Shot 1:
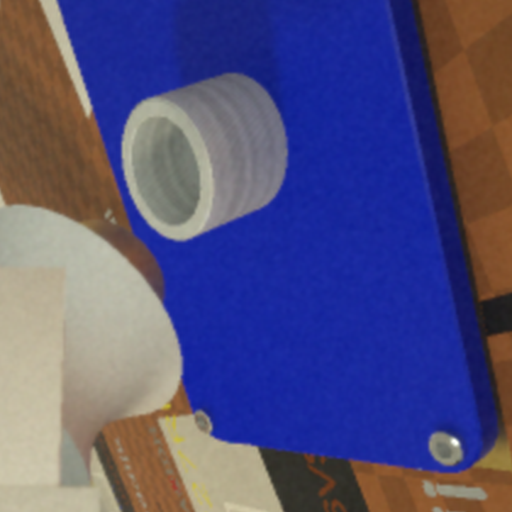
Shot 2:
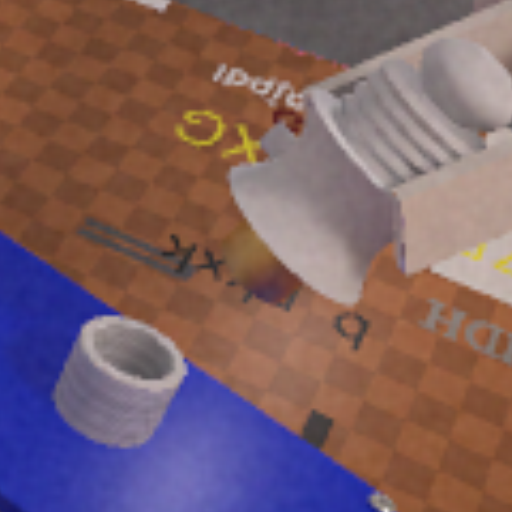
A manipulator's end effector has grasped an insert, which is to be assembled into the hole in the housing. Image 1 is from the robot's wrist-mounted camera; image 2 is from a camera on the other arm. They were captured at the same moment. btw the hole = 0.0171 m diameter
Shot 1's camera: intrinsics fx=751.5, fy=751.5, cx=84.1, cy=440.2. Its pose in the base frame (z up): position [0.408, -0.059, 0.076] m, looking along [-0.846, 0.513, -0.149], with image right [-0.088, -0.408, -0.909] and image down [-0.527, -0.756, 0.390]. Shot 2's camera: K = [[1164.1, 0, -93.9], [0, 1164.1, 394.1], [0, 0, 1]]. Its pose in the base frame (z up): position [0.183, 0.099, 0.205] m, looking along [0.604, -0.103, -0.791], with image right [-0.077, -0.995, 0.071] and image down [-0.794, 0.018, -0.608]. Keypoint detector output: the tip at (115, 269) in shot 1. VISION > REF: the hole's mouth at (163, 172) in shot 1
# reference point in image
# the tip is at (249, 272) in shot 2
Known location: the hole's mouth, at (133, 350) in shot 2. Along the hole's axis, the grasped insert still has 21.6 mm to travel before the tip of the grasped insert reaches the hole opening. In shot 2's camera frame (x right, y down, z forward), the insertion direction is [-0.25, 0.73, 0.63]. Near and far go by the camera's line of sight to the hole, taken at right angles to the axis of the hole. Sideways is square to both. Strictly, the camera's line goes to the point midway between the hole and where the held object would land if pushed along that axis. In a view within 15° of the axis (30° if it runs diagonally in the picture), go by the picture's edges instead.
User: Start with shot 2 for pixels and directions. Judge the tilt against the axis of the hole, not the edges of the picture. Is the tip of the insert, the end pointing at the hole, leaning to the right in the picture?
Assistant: No
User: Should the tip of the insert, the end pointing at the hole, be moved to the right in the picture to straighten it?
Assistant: Yes
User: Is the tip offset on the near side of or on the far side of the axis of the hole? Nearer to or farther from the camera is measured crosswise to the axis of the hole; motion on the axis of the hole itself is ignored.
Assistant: far side
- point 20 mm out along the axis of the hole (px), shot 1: (60, 211)
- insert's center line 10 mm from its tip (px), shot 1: (74, 314)
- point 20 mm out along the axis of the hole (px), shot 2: (173, 270)
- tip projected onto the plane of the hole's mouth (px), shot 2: (203, 357)
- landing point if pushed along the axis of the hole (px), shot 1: (230, 220)
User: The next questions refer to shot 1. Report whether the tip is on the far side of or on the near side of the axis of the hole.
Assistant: near side
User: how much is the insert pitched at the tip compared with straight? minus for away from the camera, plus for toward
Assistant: -11°
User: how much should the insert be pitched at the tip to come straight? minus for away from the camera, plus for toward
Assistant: +11°
